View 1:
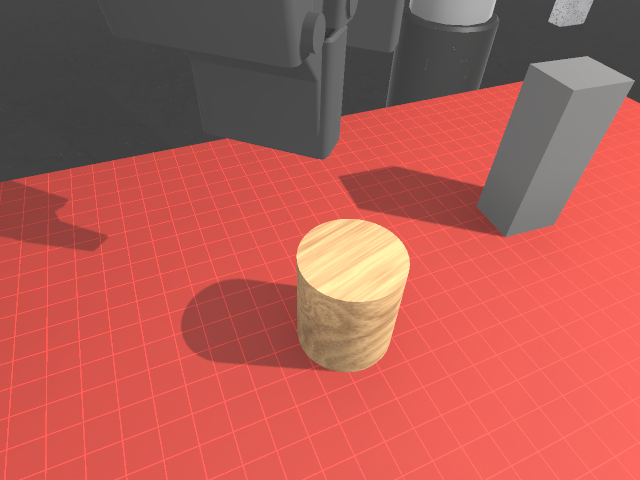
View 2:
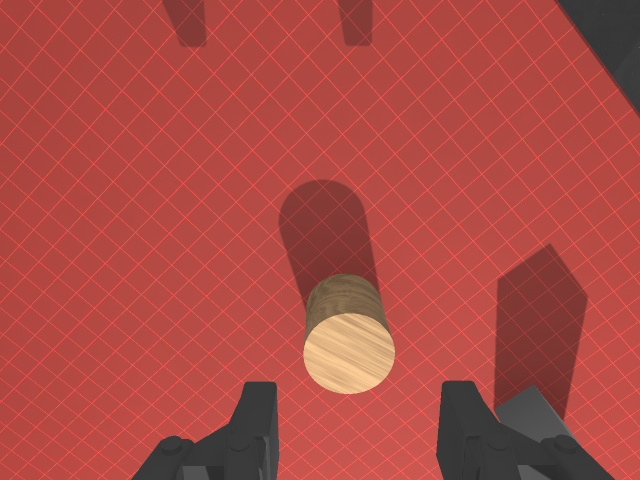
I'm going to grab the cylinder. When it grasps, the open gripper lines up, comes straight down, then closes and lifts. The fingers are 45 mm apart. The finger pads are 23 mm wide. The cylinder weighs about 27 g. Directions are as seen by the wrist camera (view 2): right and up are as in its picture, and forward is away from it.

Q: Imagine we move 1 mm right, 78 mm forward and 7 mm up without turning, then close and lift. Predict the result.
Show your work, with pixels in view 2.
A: Open fingertips: [295, 338] and [397, 337]
Their height above the table: 22 mm
Way in: clear.
The fingers overlap it by 20 mm from their tips.
Width at the pads: 36 mm
Once gripped, the pads press on it head-on.
Weight: about 27 g
Center of mass: [346, 329], 3 mm horizontally from the middle of where it's gripped
The pads can hold that.
Answer: It's held firmly, and lifts cleanly.
